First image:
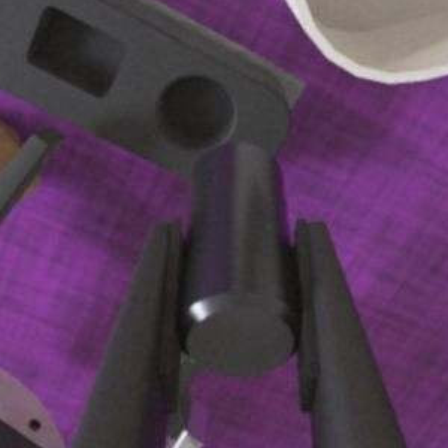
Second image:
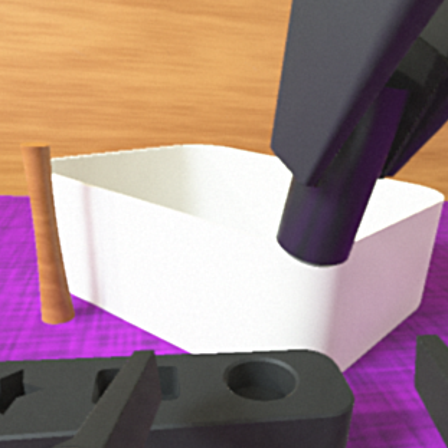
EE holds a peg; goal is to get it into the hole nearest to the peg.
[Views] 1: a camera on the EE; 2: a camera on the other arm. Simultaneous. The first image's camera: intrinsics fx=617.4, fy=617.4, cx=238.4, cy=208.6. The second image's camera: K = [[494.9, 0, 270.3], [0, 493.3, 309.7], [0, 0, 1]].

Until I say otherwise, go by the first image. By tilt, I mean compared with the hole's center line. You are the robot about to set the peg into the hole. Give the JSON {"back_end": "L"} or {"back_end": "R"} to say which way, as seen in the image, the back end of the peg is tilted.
{"back_end": "R"}

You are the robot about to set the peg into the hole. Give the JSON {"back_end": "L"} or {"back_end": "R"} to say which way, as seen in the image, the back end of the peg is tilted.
{"back_end": "R"}

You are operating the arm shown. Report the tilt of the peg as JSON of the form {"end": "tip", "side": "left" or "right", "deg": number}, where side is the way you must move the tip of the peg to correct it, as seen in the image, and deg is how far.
{"end": "tip", "side": "right", "deg": 3}

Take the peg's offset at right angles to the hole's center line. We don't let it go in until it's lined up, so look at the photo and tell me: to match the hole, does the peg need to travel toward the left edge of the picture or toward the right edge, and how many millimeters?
Toward the left edge, 14 mm

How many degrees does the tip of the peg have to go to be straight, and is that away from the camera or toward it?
13°, away from the camera

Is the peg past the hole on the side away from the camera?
Yes

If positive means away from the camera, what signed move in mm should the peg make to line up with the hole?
-2 mm

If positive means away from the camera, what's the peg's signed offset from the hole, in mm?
+2 mm
